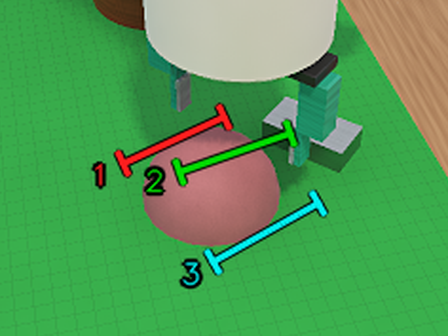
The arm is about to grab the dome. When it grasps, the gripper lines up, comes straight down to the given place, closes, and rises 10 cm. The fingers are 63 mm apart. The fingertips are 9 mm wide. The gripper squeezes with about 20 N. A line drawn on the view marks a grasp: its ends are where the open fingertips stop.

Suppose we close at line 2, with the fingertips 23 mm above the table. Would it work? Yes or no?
No
